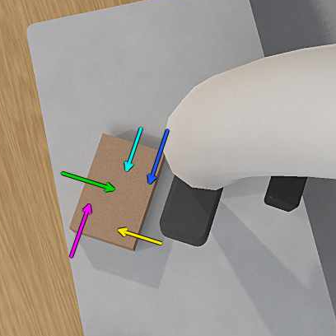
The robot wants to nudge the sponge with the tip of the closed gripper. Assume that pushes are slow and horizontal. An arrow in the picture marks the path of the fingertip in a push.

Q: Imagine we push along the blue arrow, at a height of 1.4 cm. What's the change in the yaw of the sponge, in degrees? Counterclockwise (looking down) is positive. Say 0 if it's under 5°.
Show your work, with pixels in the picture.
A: The push goes from [167, 130] to [150, 182].
In the picture, it goes mostly down.
The center of mass is at [118, 192].
The push's line passes right of the center of mass.
Pushing down, right of the center of mass, turns it clockwise.
Answer: -14
